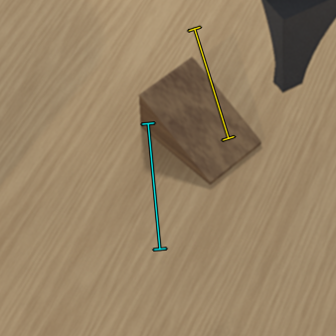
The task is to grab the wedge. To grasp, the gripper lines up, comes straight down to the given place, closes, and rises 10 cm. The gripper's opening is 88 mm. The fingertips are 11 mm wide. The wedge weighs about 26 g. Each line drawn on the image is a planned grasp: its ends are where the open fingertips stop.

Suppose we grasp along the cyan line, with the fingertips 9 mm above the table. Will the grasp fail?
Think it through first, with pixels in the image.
Open fingertips: (148, 123) and (159, 249)
Way in: a finger hits the wedge at (141, 97).
Answer: Yes
